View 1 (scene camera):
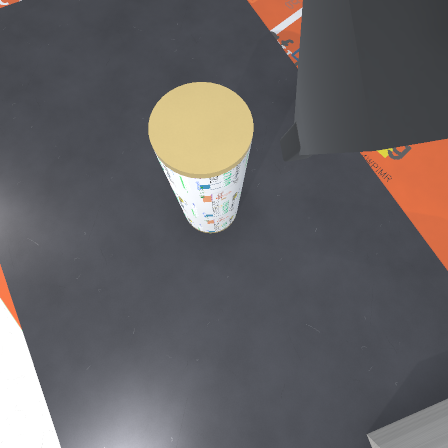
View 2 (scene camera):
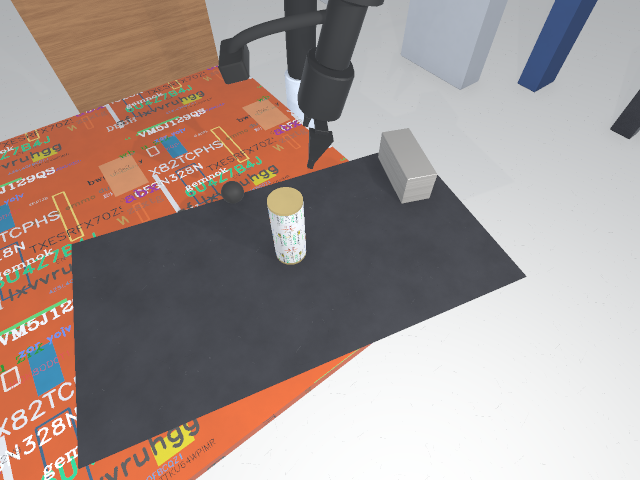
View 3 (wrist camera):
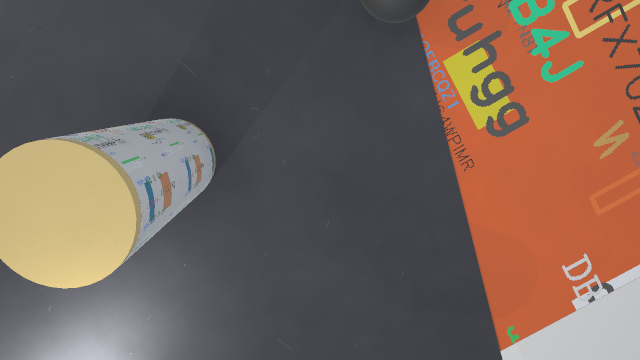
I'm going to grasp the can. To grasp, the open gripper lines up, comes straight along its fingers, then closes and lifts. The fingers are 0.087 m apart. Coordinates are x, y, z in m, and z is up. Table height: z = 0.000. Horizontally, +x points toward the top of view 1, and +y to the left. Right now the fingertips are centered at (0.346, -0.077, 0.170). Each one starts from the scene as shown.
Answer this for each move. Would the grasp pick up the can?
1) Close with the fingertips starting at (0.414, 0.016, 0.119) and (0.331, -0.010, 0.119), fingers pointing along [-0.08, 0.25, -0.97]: Yes
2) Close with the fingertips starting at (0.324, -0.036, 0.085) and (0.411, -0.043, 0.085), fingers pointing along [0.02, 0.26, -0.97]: No
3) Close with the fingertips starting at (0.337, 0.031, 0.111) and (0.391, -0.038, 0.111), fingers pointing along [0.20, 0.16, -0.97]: Yes
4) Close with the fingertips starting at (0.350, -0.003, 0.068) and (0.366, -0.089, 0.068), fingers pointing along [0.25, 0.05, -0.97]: No
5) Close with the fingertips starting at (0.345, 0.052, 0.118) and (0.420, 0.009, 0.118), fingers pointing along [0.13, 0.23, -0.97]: No
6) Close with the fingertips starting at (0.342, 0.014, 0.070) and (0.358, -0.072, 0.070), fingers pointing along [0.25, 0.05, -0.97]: No
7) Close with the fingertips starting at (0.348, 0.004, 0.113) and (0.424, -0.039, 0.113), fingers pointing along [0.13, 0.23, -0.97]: No
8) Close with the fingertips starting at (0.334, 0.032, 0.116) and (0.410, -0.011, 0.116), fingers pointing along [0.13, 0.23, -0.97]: Yes
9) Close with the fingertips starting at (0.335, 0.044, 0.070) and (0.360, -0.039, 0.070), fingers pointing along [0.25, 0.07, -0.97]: No
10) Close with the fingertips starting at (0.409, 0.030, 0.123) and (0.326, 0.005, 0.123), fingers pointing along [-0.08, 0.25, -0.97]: Yes
